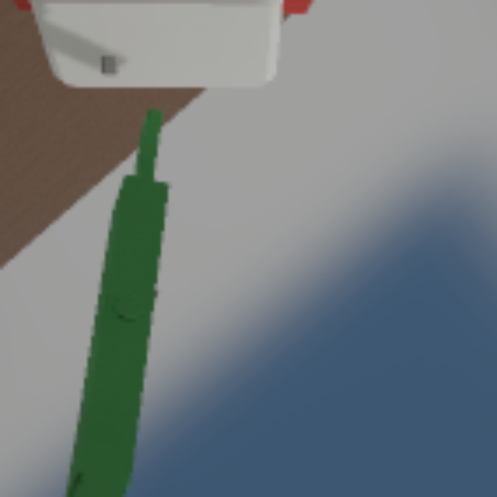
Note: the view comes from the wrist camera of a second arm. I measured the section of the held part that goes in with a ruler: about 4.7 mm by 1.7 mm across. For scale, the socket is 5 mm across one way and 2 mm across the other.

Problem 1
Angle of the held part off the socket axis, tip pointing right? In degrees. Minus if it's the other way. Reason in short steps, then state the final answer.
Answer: Tip at x=151, y=121
30 mm back along its center line: x=117, y=356
If it were straight, that would be at x=143, y=387
The difference has a component of 28.4 px left
At about 9.89 px/mm, that's 28.4 / 9.89 = 2.9 mm
Its back end leans asin(2.9 / 30) = 6° that way, so its tip points right
Answer: 6

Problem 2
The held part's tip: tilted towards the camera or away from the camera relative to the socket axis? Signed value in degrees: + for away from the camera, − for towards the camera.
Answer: 18

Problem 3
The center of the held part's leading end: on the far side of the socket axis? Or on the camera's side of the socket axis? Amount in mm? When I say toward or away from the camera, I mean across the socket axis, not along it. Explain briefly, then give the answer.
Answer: Tip at x=151, y=121, socket at x=107, y=65
Gap along the axis ≈ 5.2 mm
Pushed straight in, it lands at x=153, y=79
Its miss has a component of 12.1 px away from the camera
Scale that way ≈ 3.45 px/mm
Offset = 12.1 / 3.45 = 3.5 mm
Answer: Far side, 3.5 mm

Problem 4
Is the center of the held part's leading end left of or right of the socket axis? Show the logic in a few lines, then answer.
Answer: Tip at x=151, y=121, socket at x=107, y=65
Gap along the axis ≈ 5.2 mm
Pushed straight in, it lands at x=153, y=79
Its miss has a component of 45.6 px right
Scale that way ≈ 8.82 px/mm
Offset = 45.6 / 8.82 = 5.2 mm
Answer: Right
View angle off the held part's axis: 51°
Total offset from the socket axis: 6.2 mm
